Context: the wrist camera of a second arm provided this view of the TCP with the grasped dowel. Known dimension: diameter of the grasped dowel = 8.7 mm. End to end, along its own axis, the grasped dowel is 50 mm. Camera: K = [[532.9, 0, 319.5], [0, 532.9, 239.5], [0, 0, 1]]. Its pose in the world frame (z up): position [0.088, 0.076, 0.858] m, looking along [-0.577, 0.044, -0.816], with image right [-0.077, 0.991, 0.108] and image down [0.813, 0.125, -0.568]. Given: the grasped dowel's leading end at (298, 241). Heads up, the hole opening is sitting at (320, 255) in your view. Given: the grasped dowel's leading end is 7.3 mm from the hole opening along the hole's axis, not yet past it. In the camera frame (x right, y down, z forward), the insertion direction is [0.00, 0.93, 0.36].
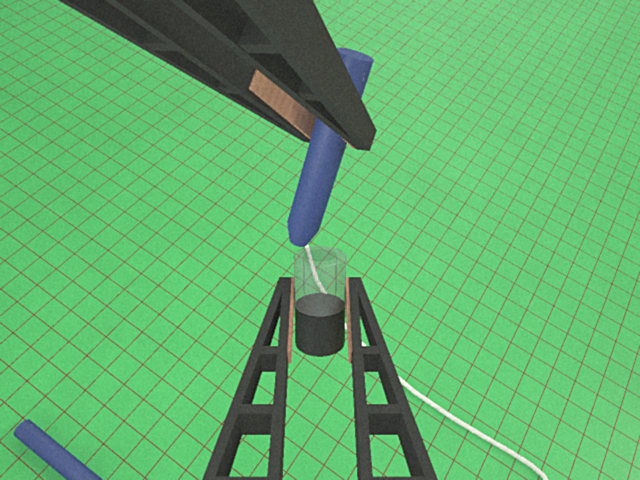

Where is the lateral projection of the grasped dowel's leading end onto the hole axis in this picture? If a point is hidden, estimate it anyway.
(320, 231)
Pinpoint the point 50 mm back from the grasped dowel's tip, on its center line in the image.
(354, 56)
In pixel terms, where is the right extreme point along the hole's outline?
(336, 254)
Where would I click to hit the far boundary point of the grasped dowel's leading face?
(298, 236)
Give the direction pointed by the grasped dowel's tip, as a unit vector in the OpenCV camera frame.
[-0.27, 0.82, 0.50]
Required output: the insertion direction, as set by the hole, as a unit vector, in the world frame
[0.55, 0.13, -0.82]
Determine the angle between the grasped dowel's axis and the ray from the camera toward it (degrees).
59°
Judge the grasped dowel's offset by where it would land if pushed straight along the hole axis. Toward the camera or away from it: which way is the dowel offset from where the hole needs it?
Toward
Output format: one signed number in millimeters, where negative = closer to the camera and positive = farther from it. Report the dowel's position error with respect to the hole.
-8
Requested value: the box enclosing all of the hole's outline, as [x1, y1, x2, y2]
[303, 248, 336, 261]
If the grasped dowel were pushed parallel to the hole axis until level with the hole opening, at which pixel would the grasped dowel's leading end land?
(298, 266)
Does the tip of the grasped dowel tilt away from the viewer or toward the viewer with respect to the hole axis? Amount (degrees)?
Away, 11°
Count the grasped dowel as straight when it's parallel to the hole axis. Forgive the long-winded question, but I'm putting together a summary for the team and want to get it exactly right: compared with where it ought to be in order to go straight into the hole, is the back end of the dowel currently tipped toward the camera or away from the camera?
Toward
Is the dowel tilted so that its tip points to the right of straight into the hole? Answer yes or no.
no
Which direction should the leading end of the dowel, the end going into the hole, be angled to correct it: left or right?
right
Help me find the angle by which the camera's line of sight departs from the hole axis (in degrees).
67°
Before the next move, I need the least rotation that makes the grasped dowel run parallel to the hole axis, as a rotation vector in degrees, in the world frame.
[14, -10, 8]
